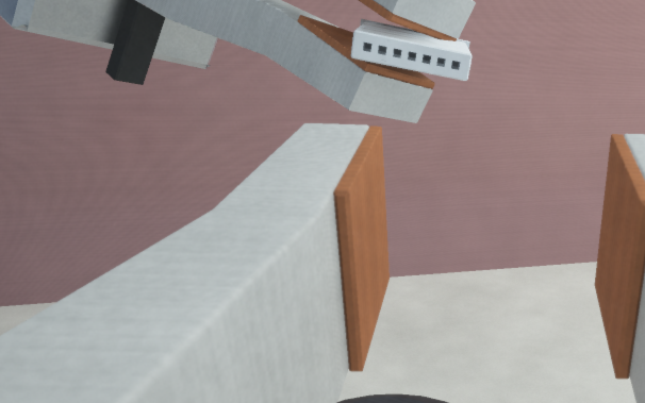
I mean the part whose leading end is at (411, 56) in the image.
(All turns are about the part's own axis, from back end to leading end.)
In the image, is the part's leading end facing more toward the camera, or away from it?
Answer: toward

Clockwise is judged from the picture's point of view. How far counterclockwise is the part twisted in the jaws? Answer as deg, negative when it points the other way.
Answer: 16
